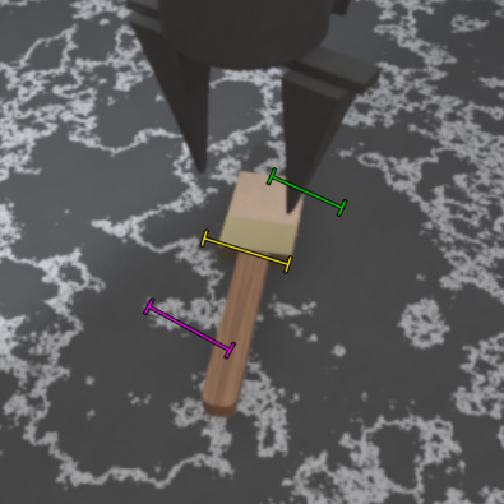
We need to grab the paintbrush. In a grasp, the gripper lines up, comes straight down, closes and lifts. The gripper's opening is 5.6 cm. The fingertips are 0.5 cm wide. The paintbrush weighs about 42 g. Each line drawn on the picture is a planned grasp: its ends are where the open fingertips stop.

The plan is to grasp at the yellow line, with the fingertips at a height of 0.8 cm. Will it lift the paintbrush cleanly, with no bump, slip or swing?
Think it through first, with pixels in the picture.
Open fingertips: (204, 238) and (288, 264)
Way in: clear.
The fingers overlap it by 0.5 cm from their tips.
Width at the pads: 3.3 cm
Once gripped, the pads press on it about 15° from head-on.
Weight: about 42 g
Center of mass: (254, 257), 0.2 cm horizontally from the middle of where it's gripped
The pads can hold that.
Answer: Yes.
